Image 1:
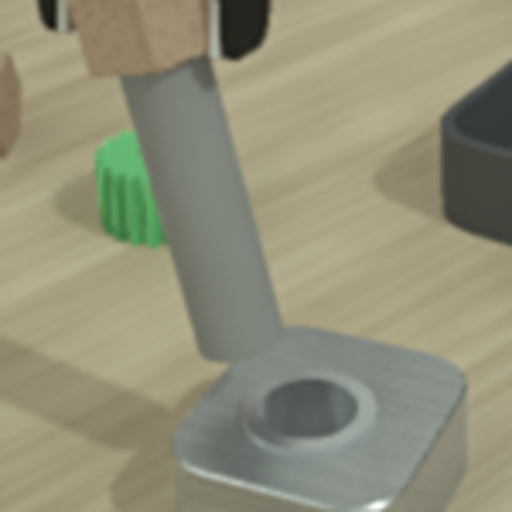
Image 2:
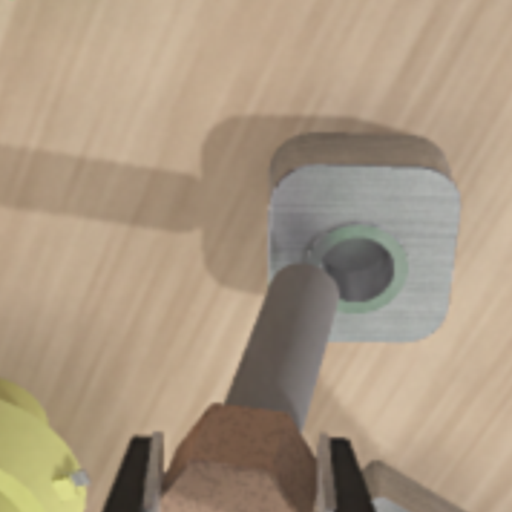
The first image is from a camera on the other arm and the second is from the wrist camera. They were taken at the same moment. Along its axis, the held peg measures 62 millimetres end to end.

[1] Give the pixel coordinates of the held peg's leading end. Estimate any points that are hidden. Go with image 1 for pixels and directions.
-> (241, 338)

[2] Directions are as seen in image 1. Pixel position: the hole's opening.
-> (308, 408)

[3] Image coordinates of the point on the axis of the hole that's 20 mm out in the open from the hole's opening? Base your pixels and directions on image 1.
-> (302, 295)

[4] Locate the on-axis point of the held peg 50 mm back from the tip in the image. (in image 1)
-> (156, 36)

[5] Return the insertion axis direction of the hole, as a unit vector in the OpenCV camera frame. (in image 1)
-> [0.06, 0.92, 0.39]

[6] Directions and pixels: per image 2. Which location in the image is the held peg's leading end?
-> (304, 293)

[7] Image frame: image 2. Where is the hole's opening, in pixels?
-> (357, 270)

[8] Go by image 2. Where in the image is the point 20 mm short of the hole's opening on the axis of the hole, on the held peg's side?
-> (365, 326)

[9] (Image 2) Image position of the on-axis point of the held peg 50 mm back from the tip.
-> (247, 463)

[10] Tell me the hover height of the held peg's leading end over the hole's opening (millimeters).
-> 9.6 mm

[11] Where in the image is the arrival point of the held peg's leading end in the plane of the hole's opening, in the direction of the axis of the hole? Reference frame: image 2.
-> (302, 268)

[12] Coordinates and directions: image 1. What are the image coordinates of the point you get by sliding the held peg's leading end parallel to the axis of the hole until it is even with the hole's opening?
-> (244, 391)

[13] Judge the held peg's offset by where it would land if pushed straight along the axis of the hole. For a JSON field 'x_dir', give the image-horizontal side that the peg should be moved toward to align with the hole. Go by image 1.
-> right

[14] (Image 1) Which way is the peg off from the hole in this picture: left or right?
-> left

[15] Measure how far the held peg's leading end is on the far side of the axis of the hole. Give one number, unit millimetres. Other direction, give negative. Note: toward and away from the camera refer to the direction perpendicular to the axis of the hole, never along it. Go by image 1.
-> 5.3

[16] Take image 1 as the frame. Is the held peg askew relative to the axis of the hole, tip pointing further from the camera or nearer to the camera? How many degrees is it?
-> nearer, 5 deg

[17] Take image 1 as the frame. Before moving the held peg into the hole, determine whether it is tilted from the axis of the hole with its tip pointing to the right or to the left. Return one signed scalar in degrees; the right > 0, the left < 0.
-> 11

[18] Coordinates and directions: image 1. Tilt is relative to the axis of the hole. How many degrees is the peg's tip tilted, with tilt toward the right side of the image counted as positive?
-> 11°
